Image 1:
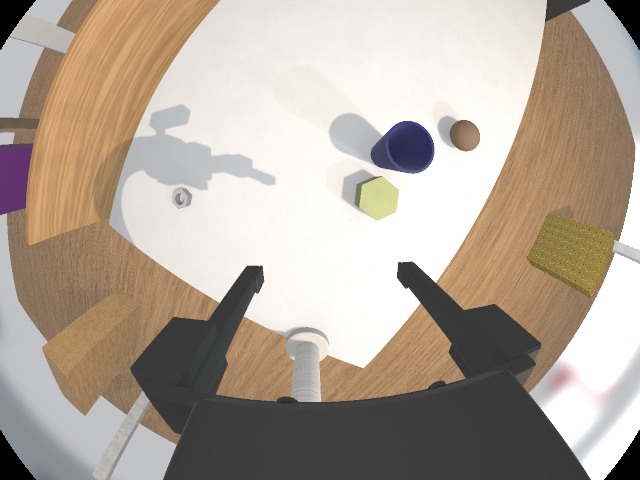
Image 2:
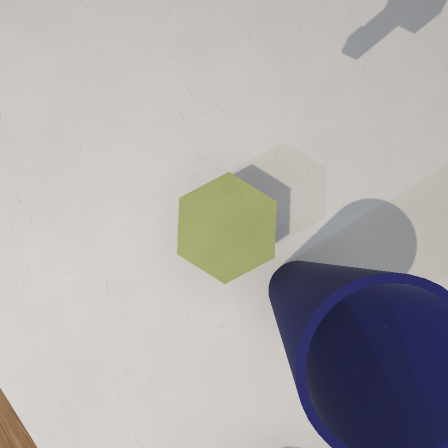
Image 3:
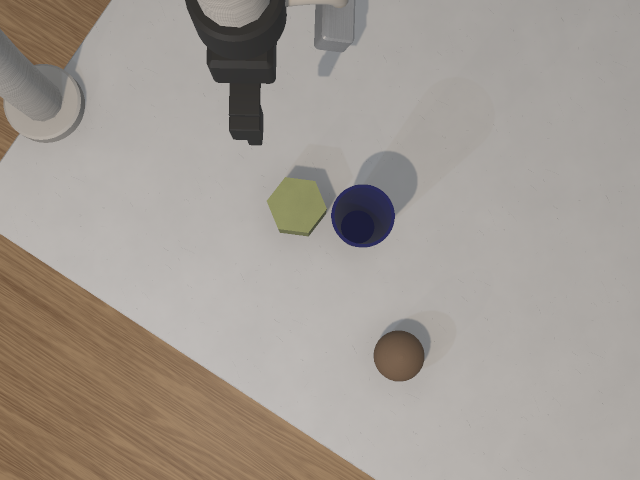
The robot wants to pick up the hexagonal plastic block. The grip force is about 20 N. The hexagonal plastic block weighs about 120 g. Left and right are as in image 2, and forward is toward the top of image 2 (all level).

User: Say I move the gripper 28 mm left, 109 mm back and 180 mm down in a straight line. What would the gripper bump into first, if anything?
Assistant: Nothing
